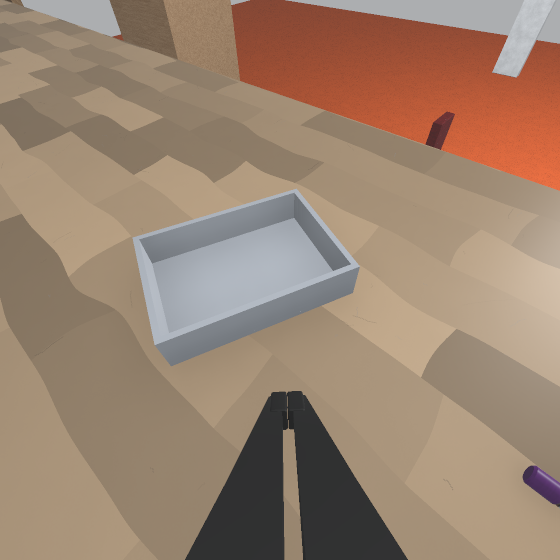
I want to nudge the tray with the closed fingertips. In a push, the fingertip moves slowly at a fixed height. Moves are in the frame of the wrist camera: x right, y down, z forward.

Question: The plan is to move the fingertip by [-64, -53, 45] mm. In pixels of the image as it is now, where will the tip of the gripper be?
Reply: [184, 288]

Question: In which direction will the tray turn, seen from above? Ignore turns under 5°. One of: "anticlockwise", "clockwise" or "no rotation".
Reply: clockwise
